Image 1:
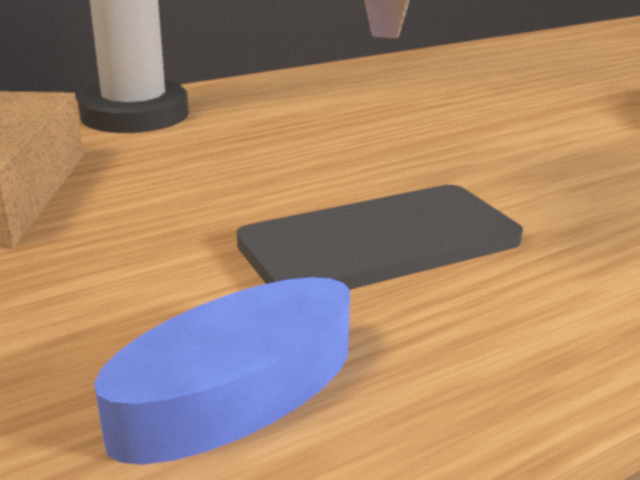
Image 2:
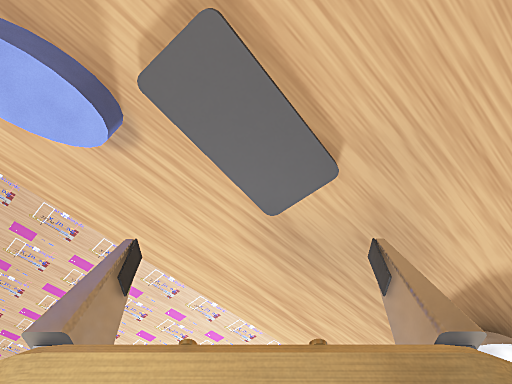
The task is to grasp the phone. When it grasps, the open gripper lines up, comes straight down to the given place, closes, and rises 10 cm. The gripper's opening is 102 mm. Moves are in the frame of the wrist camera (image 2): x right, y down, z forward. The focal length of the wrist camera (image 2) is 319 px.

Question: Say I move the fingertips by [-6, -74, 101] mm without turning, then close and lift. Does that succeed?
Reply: No.
